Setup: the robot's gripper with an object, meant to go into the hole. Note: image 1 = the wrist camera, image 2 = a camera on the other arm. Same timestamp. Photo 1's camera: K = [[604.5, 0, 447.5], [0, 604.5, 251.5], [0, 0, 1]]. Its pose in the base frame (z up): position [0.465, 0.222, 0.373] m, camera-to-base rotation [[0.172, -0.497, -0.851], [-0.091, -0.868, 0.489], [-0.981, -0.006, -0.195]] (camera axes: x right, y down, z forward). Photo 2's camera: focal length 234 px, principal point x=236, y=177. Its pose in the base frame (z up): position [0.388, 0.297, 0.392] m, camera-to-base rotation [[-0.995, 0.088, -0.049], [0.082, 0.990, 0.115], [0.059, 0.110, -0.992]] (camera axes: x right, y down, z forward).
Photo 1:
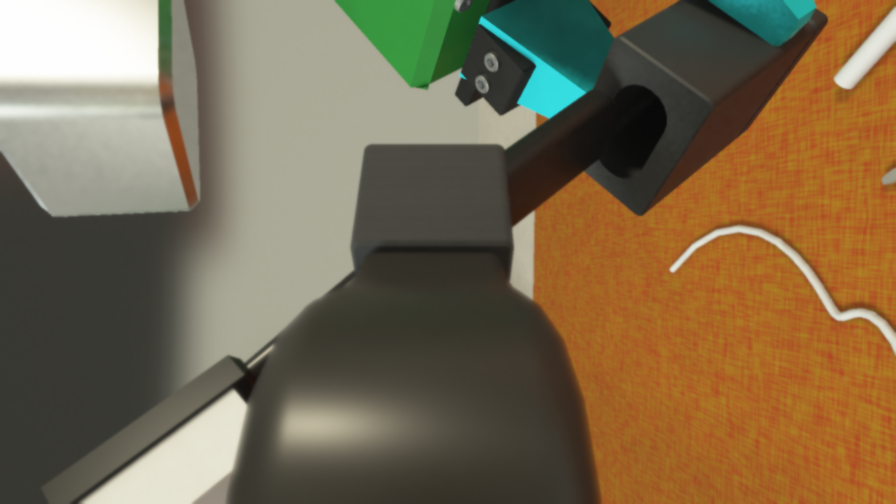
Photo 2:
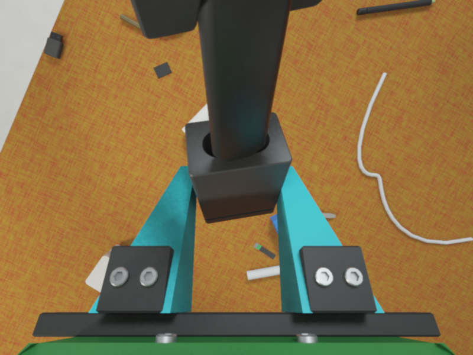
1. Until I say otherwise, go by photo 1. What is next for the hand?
Tilt the object's back end 2 degrees toward the top of the picture, pivoting on its leading end. Turn it 11 degrees clockwise, as seen from its back end. Move the object 5 mm toward the bottom of the picture and 2 mm to the near side. Then guide it straight in.
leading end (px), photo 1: x=605, y=117
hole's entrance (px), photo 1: x=628, y=134
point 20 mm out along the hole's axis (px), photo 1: x=560, y=182
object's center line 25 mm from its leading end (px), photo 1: x=520, y=181
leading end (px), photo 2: x=238, y=154
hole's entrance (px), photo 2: x=236, y=140
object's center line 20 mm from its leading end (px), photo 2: x=241, y=101
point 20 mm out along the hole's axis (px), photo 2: x=235, y=89
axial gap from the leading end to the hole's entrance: 0 mm
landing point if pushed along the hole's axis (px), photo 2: x=238, y=154
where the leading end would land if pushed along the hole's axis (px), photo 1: x=606, y=116
